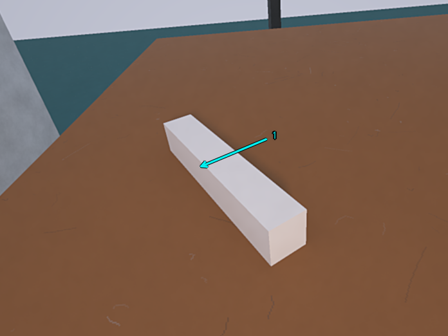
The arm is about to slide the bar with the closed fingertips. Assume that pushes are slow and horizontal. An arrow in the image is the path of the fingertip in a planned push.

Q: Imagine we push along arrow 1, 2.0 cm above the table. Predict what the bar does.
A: It slides, and turns counterclockwise by about 25° (seen from above).
